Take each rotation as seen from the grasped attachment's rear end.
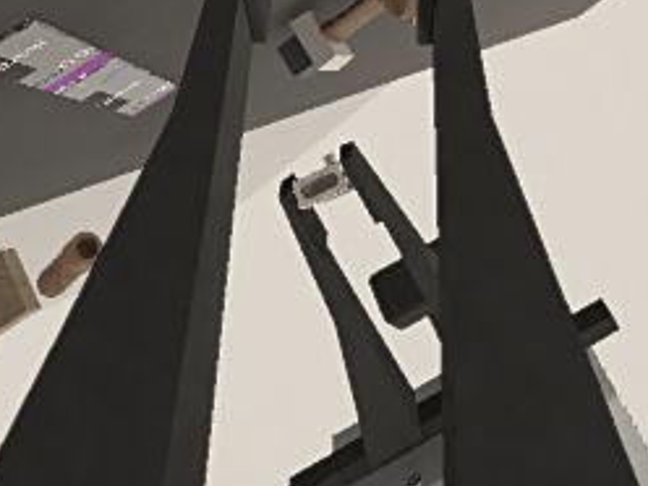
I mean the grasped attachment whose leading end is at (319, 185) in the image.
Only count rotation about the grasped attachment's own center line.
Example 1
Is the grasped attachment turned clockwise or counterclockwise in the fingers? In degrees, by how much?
5° counterclockwise

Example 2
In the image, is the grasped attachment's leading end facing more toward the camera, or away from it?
Toward
